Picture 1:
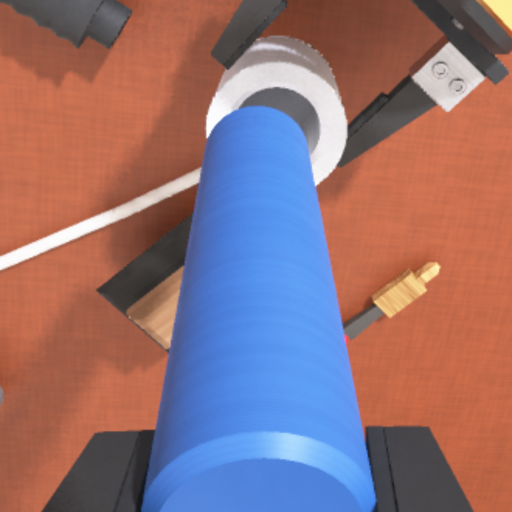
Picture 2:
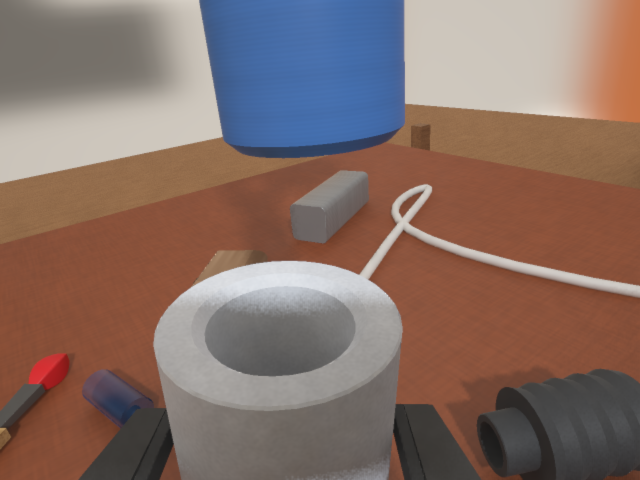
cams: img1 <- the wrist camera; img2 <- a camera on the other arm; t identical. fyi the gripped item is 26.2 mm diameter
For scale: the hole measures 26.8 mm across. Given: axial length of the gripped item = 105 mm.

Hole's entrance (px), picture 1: [276, 131]
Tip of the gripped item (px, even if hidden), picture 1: [256, 152]
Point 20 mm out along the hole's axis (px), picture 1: [275, 154]
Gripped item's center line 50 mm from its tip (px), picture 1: [257, 258]
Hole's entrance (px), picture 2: [280, 315]
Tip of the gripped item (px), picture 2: [314, 140]
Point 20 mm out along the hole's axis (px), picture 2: [275, 209]
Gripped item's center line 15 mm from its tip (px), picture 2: [304, 27]
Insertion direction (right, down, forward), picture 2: [0.00, 0.91, 0.41]
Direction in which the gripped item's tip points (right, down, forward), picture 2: [0.09, 0.91, 0.39]
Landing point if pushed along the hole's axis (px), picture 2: [316, 314]
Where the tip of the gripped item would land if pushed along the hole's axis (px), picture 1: [261, 117]
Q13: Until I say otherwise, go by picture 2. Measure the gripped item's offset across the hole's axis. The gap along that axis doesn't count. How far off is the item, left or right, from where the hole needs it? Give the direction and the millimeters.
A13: 6 mm right
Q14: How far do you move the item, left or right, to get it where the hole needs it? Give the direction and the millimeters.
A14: 6 mm left
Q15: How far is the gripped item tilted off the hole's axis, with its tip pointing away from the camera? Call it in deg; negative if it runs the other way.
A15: -1
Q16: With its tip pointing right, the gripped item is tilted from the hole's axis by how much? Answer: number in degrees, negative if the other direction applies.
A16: +5
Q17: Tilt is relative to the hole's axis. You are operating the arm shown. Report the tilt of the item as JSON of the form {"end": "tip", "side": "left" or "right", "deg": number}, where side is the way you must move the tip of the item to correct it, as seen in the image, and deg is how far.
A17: {"end": "tip", "side": "left", "deg": 5}
